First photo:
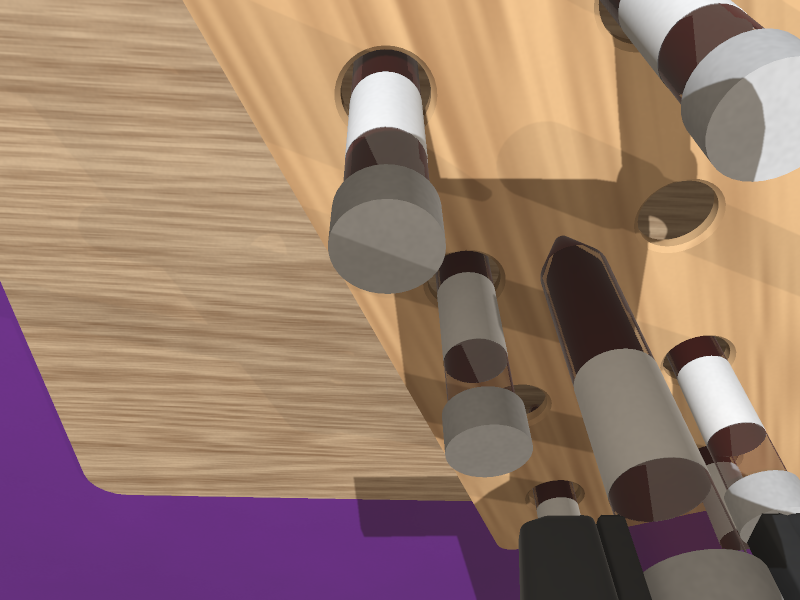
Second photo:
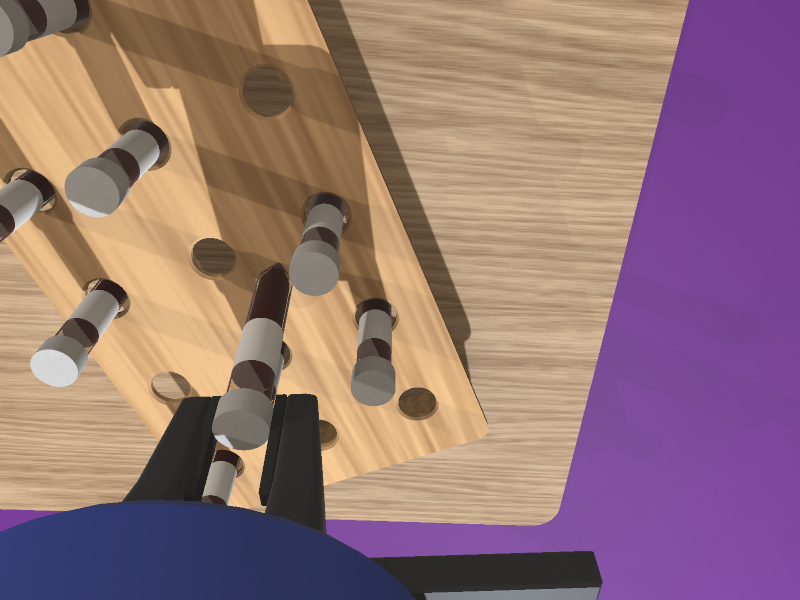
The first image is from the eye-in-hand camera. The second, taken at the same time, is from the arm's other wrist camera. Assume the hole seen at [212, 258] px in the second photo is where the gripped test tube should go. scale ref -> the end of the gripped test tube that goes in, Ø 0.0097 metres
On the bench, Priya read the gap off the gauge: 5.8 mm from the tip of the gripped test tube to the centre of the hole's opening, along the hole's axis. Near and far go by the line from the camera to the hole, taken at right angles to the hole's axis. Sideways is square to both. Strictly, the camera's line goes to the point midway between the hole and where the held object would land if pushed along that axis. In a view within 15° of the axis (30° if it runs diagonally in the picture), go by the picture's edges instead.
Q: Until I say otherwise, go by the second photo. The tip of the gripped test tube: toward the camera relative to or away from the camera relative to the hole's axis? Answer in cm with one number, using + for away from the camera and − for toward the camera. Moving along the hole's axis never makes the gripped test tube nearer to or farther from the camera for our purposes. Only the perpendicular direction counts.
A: -0.93
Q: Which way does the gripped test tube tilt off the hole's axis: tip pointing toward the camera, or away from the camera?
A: Toward
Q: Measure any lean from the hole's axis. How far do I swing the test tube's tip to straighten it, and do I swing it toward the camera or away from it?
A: 4.2°, away from the camera
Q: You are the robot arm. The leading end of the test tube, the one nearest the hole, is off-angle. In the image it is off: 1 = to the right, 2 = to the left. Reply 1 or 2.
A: 2
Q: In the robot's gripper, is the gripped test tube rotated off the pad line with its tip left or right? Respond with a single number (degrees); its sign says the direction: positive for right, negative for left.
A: 0.0
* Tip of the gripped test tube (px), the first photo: (562,242)
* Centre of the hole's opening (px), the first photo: (679,217)
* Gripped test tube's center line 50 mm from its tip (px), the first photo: (672,524)
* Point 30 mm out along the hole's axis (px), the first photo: (760,352)
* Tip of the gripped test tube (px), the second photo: (278,266)
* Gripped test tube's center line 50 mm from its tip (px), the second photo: (250,387)
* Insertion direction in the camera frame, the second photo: [-0.01, -0.50, 0.87]
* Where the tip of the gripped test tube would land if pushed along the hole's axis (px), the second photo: (281,256)
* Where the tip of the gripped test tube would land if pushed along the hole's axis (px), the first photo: (554,221)
